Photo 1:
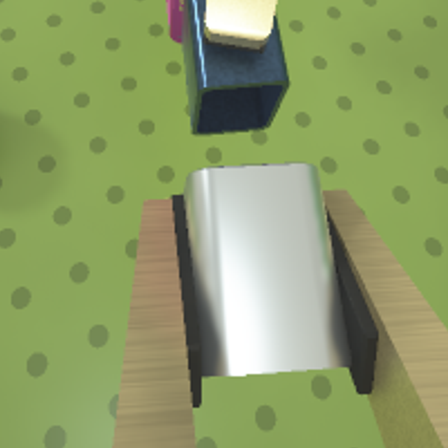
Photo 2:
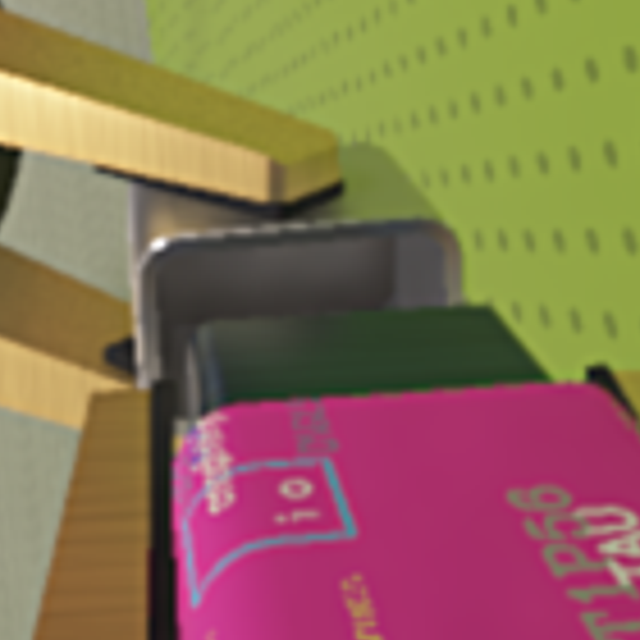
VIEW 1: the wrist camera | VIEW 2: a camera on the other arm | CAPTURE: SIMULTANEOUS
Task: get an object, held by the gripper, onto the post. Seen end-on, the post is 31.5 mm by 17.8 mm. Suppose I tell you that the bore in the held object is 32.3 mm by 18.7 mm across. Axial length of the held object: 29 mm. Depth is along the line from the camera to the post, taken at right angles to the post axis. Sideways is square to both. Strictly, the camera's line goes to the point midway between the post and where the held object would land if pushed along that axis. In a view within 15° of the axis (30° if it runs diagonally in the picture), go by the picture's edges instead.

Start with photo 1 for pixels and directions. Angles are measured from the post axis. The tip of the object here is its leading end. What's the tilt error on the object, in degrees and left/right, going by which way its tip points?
2° right
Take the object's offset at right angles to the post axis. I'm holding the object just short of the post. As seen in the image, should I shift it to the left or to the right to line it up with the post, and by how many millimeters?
To the right, 1 mm
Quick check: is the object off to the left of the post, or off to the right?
It's off to the left.
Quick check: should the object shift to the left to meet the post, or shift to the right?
It should shift to the right.
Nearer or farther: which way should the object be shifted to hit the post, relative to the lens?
Farther
